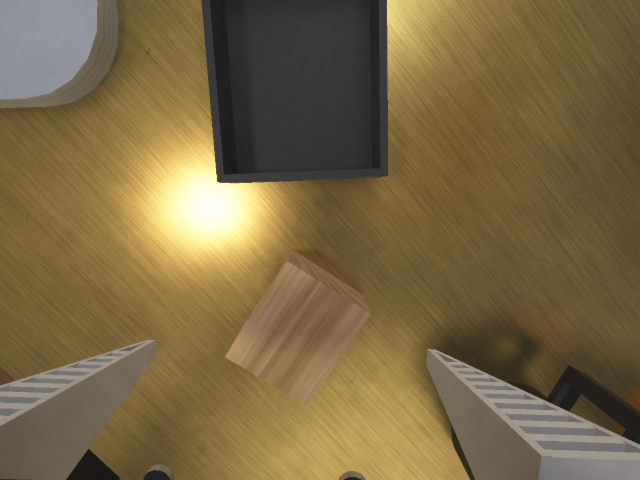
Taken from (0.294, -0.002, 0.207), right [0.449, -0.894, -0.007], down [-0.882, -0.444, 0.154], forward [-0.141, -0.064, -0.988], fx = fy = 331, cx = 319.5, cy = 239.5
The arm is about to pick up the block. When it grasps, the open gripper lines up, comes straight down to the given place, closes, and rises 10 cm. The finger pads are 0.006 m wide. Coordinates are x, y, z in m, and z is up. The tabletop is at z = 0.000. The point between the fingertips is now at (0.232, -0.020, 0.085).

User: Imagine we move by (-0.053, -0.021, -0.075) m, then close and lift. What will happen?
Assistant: It slips out as the fingers close.
